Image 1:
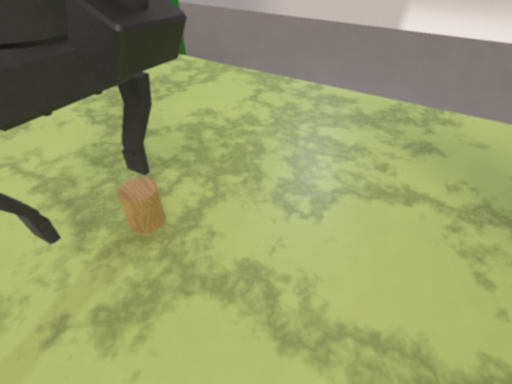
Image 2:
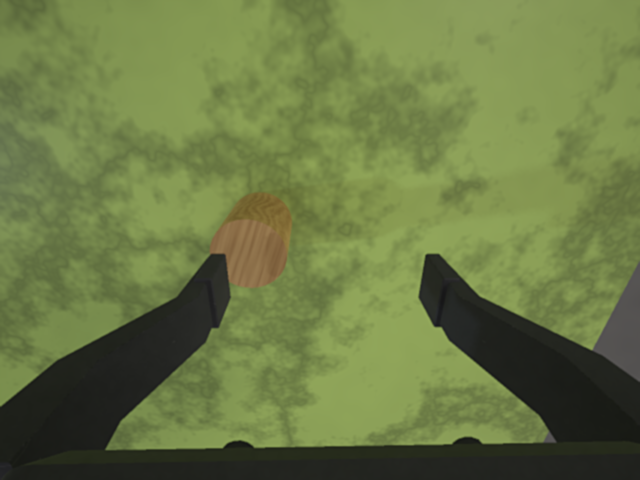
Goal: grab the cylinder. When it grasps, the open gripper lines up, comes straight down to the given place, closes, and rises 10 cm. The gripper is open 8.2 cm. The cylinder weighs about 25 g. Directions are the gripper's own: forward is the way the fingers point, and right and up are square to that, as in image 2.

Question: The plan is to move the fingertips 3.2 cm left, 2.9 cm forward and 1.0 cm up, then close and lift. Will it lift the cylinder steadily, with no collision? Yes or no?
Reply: Yes
